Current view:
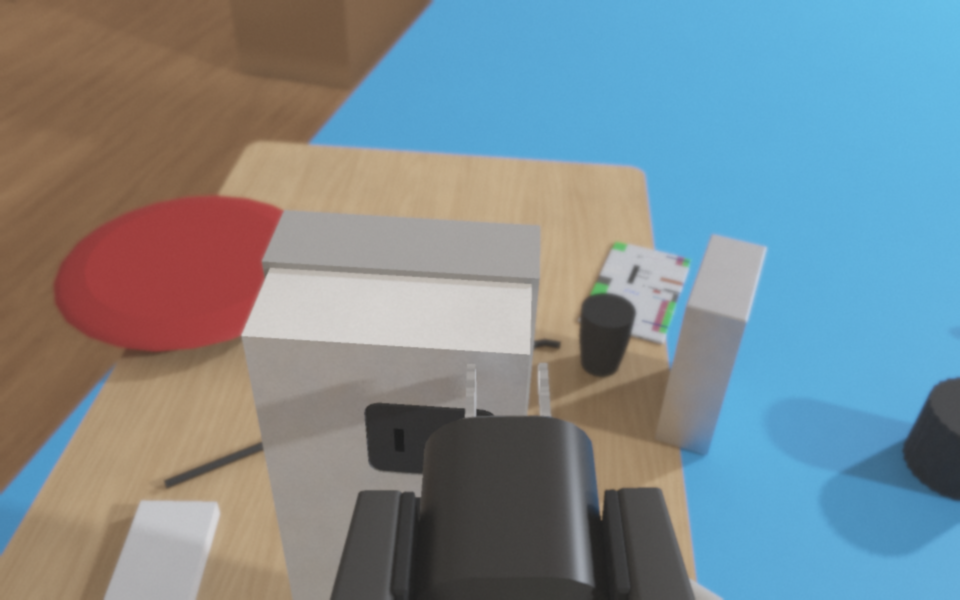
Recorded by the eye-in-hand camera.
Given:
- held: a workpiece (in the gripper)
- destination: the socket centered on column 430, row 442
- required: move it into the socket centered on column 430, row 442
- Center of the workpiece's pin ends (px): (507, 374)
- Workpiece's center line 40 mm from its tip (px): (510, 573)
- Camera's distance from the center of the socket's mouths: 17.4 cm
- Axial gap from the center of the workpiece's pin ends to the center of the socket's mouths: 2.8 mm
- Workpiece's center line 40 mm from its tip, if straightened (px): (496, 568)
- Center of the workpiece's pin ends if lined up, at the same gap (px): (429, 453)
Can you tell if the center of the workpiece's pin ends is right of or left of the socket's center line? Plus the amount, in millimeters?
Right, 13.0 mm
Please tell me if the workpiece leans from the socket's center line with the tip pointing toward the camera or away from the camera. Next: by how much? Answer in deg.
Toward, 1°
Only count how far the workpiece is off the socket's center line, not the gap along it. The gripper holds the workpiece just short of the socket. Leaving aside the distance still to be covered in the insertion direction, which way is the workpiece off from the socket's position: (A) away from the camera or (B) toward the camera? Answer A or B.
B
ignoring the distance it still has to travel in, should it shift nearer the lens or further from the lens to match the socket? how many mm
further from the lens, 23.5 mm
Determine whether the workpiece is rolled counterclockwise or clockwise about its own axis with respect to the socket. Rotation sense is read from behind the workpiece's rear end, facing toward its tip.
Counterclockwise
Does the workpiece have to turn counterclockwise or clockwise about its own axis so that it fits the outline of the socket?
Clockwise
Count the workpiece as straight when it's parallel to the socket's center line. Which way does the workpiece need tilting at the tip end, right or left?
Right
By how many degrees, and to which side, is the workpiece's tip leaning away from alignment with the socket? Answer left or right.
3 degrees, left
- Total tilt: 3°
